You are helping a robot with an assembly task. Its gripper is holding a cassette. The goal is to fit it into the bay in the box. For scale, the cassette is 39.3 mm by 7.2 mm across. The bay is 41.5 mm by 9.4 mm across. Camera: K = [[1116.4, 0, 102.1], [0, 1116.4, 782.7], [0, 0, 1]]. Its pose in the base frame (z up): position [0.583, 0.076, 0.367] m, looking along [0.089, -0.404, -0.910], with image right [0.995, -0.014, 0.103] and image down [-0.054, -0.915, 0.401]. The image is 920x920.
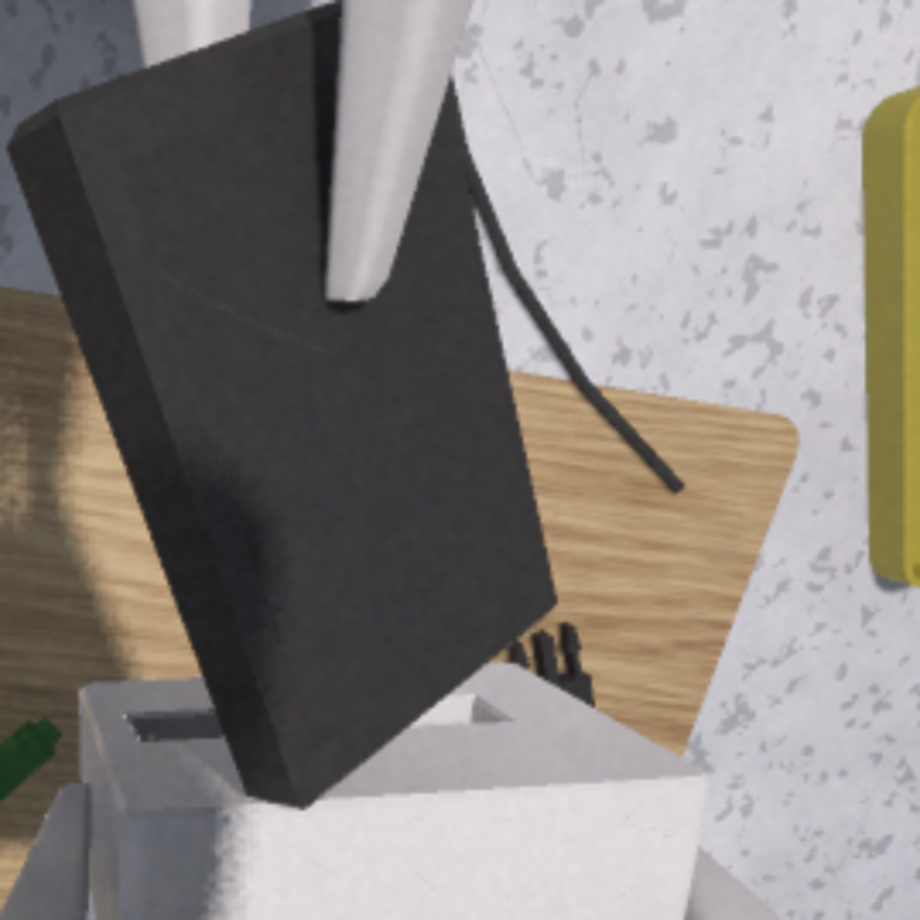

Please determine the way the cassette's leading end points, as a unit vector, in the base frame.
[0.35, -0.94, 0.00]
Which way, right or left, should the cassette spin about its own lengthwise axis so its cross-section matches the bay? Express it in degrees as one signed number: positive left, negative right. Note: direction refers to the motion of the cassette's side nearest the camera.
29.7
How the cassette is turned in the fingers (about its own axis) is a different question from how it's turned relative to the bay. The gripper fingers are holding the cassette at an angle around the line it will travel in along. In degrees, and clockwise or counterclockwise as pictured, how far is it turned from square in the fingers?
8.4 degrees, clockwise
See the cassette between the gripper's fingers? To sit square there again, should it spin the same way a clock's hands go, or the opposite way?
It should spin the opposite way to a clock's hands, by 8.4°.
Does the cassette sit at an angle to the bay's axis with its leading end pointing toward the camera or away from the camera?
Away
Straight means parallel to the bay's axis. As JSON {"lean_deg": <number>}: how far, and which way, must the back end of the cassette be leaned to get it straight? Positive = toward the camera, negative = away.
{"lean_deg": -9.6}
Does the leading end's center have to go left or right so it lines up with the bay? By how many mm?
Left, 10 mm
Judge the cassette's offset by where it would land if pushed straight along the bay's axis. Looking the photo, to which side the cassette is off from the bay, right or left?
Right
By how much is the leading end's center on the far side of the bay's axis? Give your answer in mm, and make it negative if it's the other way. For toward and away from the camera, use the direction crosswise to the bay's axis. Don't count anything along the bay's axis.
-15
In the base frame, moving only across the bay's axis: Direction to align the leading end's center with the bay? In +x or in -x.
-x
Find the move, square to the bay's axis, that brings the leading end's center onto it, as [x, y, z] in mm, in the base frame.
[-4.4, -0.8, -17.2]
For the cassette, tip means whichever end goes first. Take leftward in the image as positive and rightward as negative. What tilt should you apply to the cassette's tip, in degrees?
18.5°
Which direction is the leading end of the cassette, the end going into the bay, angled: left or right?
right
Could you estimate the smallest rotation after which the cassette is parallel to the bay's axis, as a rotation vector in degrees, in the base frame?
[-3, -1, -21]
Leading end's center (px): (412, 704)
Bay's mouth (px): (316, 717)
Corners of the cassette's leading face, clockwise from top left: (265, 801), (503, 615), (545, 616), (304, 810)
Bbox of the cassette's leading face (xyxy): [265, 615, 545, 810]
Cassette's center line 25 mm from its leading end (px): (342, 460)
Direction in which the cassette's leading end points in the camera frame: [0.36, 0.84, 0.41]
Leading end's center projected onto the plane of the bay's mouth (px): (407, 767)
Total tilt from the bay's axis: 20.7 deg
